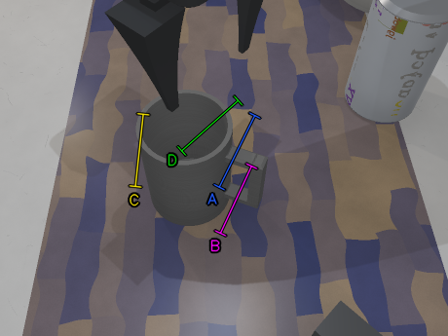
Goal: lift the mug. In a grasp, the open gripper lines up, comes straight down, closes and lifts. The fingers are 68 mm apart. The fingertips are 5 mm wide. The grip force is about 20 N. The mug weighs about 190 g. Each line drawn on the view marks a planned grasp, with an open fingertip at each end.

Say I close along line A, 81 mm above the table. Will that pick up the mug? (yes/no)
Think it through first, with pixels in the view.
Open fingertips: [219, 187] and [254, 115]
Way in: clear.
Between the pads: nothing. They close 3 mm short of it.
Answer: no
